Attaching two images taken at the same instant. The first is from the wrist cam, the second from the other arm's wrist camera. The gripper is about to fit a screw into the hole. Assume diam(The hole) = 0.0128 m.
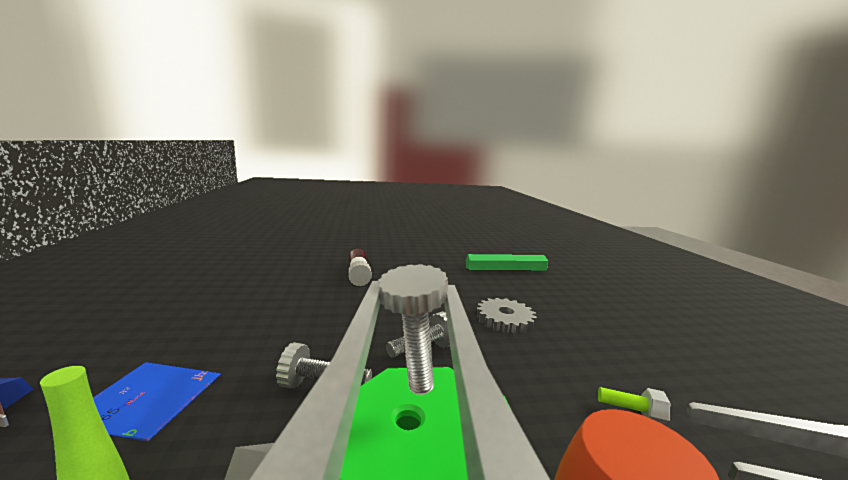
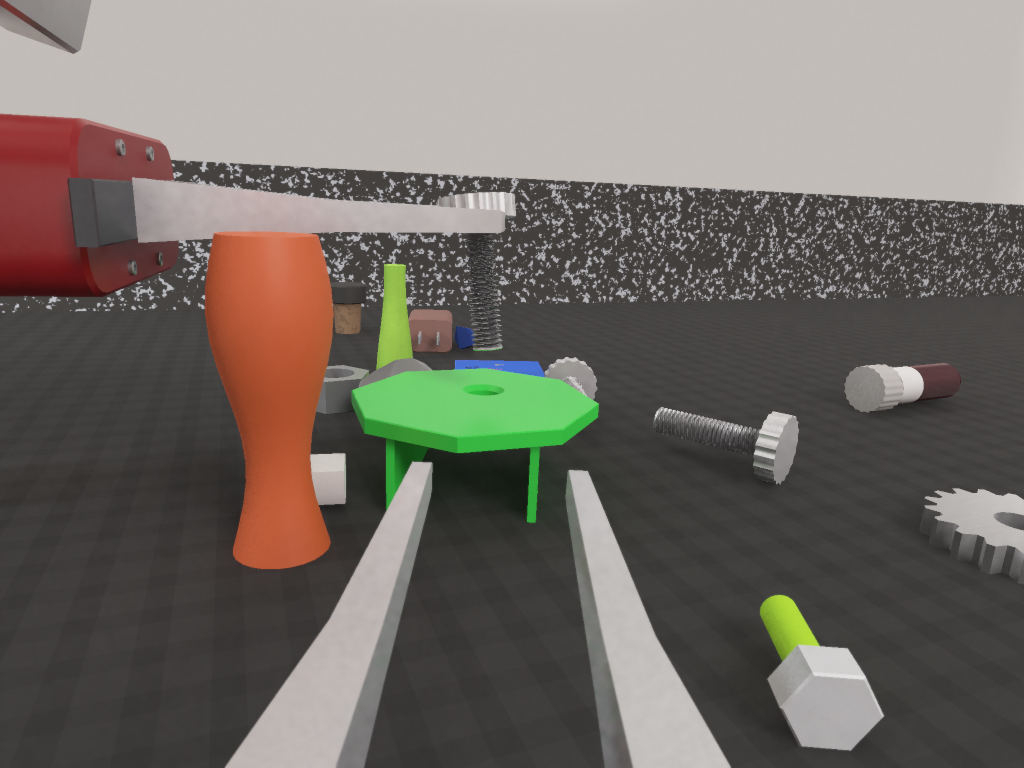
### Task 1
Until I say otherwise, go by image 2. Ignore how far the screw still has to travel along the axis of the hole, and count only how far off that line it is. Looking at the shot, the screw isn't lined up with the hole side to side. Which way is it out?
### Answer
Right

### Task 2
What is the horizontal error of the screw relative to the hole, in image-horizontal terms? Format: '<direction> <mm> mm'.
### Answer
right 1 mm

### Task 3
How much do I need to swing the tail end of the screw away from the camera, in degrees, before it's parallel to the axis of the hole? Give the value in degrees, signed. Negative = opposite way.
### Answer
-6

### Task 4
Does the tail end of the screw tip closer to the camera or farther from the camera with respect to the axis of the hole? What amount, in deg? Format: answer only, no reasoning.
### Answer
farther, 6°

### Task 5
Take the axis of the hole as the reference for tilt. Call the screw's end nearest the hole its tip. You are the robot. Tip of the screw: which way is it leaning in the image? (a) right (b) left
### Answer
a

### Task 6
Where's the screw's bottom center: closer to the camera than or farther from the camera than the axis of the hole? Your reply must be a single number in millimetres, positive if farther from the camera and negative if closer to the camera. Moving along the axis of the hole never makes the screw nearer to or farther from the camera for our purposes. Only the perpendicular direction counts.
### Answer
-5

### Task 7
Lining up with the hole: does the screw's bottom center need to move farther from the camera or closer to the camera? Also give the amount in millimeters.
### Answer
farther, 5 mm
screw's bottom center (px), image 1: (421, 386)
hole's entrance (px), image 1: (408, 416)
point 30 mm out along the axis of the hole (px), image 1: (411, 363)
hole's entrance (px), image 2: (483, 389)
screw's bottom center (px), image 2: (487, 349)
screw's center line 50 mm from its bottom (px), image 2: (477, 216)
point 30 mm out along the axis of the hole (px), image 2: (485, 315)
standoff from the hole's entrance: 18 mm
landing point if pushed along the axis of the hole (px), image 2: (486, 393)
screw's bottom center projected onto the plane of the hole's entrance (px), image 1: (419, 416)

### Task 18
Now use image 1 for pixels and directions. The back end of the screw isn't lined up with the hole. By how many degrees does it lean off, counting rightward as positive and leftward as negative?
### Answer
-7°

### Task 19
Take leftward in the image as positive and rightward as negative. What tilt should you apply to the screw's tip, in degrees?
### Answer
7°

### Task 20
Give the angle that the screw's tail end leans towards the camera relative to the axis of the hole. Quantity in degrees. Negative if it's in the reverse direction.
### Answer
5

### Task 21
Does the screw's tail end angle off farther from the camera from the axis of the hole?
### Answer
no
